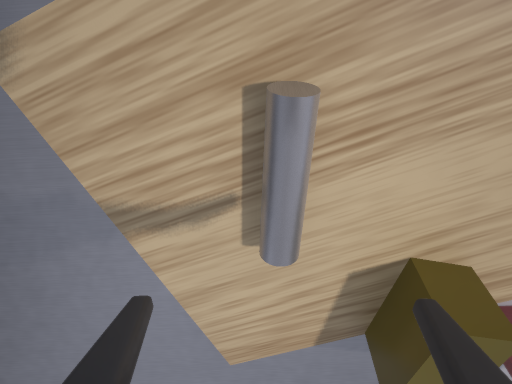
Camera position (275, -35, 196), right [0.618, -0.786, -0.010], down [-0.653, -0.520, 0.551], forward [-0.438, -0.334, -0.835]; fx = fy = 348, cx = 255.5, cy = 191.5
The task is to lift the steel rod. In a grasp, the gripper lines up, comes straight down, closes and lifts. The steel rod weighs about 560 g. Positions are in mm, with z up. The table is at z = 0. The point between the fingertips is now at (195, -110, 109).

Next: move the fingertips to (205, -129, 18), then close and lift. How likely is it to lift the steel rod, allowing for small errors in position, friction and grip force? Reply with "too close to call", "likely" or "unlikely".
too close to call

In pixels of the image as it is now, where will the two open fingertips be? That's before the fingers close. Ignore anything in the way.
(227, 184) and (392, 186)
